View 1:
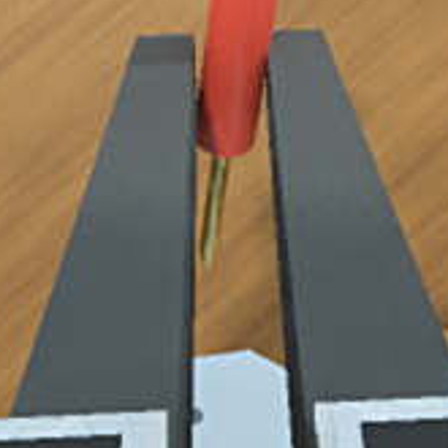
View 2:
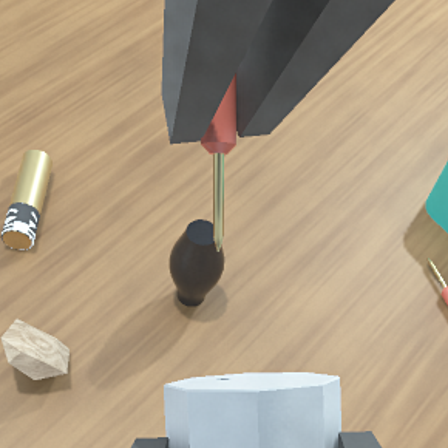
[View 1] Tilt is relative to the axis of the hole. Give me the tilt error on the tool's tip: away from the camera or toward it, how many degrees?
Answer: Away from the camera, 4°

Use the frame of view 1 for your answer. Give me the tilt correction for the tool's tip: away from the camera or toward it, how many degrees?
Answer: Toward the camera, 4°

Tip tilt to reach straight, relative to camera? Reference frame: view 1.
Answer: 4° toward the camera.

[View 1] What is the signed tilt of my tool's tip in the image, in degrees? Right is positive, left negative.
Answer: -2°

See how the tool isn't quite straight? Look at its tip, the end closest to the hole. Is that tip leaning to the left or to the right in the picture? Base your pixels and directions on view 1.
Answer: Left

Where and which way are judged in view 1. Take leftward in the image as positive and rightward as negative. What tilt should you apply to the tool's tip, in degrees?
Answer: -2°
